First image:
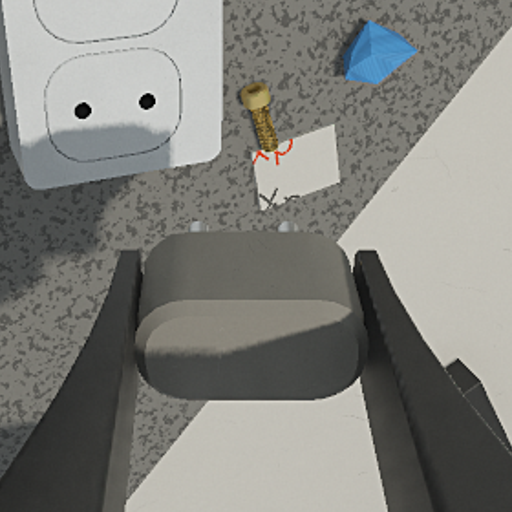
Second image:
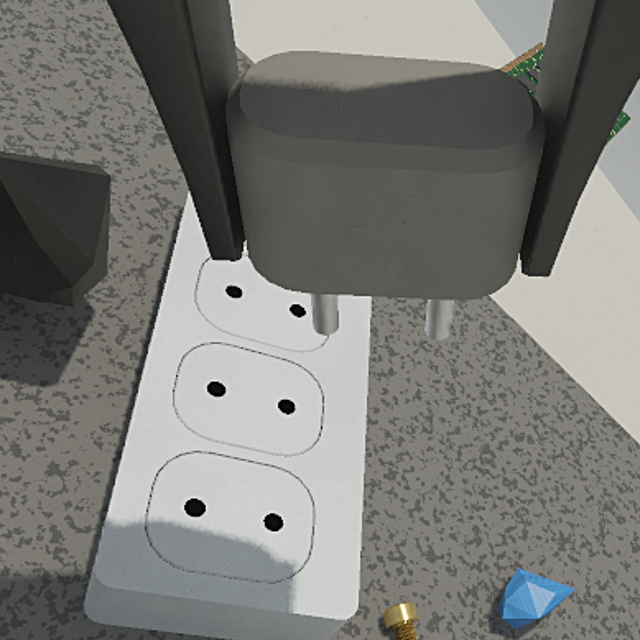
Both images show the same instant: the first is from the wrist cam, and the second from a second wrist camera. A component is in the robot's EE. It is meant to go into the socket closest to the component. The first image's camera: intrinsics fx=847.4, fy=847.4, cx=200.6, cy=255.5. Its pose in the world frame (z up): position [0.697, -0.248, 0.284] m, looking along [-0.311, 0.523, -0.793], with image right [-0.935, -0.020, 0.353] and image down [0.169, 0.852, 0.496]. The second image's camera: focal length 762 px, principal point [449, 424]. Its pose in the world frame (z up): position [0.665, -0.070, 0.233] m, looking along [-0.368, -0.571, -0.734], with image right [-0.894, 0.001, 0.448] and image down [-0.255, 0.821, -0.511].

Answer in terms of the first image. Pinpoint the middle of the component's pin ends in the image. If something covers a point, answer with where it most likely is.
[243, 228]

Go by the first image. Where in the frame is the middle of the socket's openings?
[115, 106]

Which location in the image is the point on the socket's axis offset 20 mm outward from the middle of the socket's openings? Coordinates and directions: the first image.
[135, 133]

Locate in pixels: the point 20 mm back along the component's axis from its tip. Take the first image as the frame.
[246, 281]

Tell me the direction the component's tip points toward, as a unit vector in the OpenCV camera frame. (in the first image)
[0.01, -0.54, 0.84]

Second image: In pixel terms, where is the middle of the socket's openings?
[235, 515]

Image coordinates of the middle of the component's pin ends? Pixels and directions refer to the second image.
[382, 329]

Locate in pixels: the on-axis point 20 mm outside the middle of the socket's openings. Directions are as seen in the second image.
[256, 477]

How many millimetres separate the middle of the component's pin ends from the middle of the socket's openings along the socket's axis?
77.3 mm

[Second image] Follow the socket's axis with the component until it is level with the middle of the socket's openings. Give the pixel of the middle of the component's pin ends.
[261, 518]

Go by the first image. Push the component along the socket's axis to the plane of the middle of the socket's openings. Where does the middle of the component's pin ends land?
[137, 101]

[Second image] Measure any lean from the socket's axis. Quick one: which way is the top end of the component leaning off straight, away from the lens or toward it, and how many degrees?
Toward the lens, 8°

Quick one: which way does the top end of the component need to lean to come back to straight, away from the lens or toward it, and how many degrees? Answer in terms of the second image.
Away from the lens, 8°

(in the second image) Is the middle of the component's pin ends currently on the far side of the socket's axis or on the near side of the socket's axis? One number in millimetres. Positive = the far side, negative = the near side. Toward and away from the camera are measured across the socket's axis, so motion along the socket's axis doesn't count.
+2.7

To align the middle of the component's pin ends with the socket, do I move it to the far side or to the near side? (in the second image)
Near side

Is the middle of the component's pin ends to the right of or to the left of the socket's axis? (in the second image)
Right

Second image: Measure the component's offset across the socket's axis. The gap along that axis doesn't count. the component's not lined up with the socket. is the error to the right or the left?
to the right

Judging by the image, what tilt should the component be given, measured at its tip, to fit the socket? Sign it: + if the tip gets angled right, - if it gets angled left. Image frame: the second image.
-20°

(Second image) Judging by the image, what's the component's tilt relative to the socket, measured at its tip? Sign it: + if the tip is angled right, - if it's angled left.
20°

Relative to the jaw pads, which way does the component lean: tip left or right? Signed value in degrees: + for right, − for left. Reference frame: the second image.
0
